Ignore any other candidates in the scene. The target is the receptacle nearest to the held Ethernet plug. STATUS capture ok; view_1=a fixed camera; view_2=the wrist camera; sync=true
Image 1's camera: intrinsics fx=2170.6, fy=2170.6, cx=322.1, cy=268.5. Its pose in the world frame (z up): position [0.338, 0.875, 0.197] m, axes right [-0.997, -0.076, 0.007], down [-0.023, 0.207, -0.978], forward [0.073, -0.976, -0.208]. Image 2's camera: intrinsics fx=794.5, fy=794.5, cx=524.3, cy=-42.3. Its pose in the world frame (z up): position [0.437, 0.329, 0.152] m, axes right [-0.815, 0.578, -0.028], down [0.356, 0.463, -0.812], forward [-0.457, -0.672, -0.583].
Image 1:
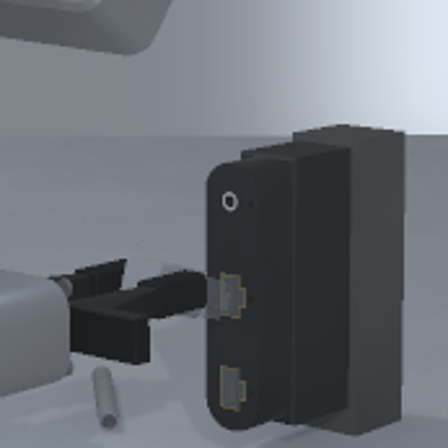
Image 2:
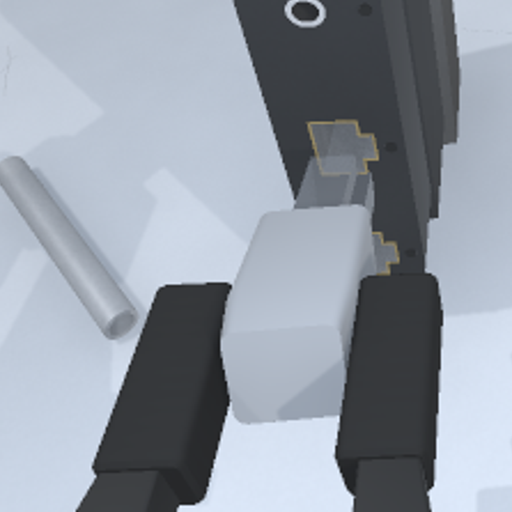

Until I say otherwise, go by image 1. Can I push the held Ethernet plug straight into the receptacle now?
Not yet. Tilt the held Ethernet plug's tail end 17° toward the bottom of the picture and 9° further from the camera, pivoting on its tip. Move the held Ethernet plug 1.2 mm further from the camera. Then guide it straight in.
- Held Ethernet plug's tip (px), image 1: [214, 299]
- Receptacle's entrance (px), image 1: [229, 295]
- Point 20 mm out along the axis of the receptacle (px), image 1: [186, 307]
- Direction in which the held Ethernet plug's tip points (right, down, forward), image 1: [0.54, 0.16, 0.83]
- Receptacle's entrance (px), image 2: [338, 148]
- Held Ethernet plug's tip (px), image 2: [337, 188]
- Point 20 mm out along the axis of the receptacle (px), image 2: [316, 257]
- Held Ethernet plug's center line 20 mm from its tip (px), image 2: [313, 275]
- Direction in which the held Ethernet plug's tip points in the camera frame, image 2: [-0.07, -0.29, 0.96]
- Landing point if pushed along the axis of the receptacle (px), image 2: [345, 146]
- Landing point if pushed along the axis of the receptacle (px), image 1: [232, 294]
